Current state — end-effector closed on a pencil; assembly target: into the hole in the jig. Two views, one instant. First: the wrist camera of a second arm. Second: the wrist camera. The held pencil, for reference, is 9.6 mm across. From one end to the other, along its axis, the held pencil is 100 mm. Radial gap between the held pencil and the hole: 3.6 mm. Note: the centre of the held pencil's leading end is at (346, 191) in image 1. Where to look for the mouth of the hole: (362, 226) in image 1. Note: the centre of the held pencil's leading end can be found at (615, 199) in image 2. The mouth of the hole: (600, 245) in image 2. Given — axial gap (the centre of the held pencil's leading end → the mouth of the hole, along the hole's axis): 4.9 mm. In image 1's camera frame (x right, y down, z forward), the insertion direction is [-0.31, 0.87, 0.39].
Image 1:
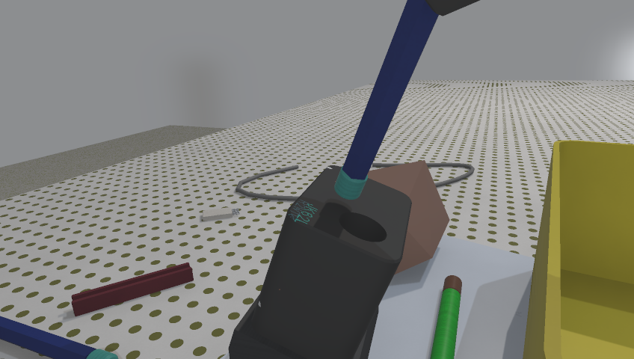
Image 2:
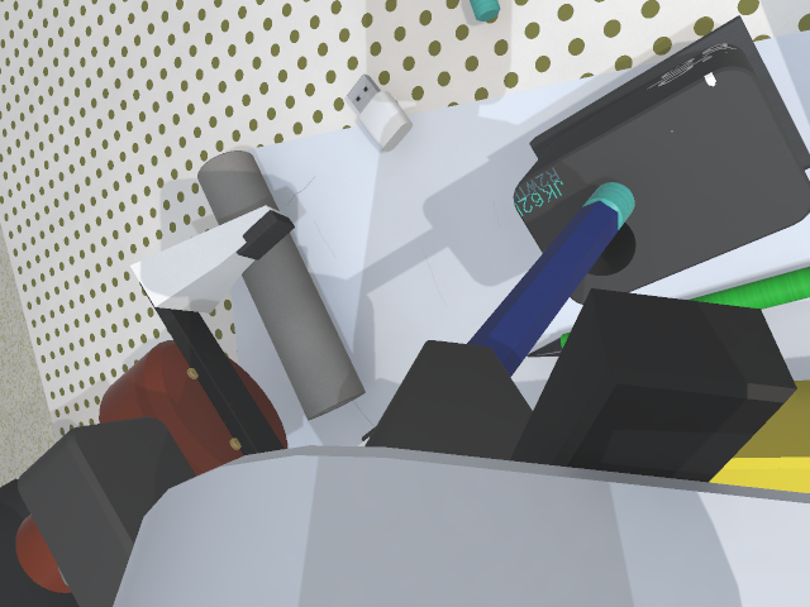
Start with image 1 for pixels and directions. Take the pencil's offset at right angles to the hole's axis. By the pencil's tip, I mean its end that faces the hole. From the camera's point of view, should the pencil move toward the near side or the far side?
Toward the near side.

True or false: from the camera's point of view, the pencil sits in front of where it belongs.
False

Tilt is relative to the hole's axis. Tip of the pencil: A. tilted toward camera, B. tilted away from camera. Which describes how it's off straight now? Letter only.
B

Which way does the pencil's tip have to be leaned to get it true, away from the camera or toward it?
Toward

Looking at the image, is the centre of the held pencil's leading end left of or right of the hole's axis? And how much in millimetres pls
9.5 mm left

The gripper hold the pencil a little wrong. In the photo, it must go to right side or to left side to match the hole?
Right side
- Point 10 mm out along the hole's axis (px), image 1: (373, 200)
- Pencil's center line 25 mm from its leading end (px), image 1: (370, 135)
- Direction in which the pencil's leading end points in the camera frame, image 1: [-0.24, 0.72, 0.65]
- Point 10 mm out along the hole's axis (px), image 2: (594, 260)
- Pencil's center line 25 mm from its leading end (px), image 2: (573, 253)
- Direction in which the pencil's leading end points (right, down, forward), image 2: [0.56, -0.55, 0.62]
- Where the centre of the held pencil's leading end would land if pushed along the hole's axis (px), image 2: (617, 192)
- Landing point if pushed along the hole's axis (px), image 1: (341, 203)
